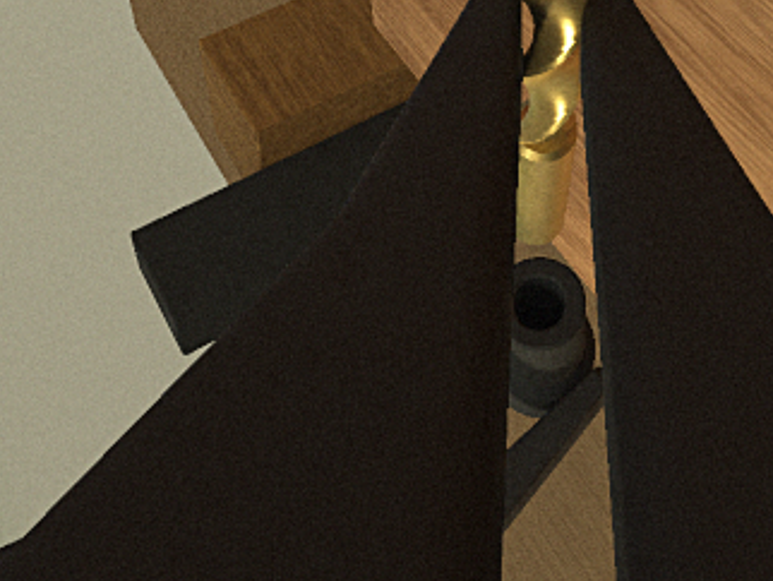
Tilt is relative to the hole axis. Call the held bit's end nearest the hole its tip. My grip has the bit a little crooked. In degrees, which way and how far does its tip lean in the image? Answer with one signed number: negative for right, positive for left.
2°
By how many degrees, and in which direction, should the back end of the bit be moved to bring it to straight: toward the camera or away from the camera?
5°, away from the camera
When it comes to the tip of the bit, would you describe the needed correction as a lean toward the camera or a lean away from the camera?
Toward
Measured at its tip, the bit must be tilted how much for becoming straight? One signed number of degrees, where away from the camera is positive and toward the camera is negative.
-5°
